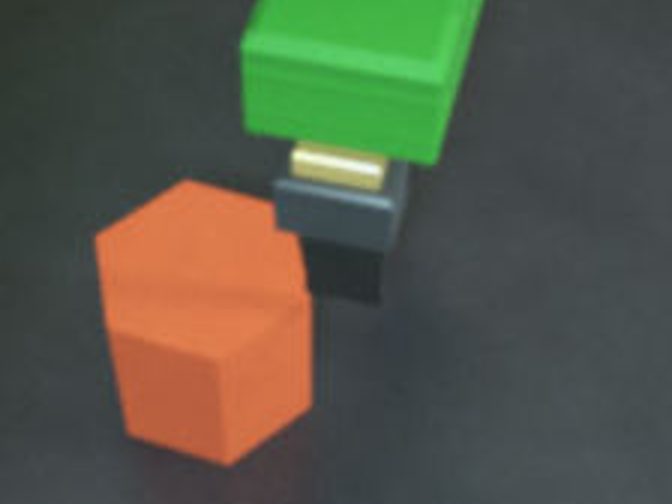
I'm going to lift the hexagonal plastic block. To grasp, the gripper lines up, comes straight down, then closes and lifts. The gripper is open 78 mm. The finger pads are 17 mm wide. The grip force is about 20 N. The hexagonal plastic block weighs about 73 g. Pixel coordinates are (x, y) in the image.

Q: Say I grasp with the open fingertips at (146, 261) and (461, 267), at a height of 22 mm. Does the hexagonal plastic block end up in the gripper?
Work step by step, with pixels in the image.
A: Way in: a finger hits the hexagonal plastic block at (130, 226).
Answer: No
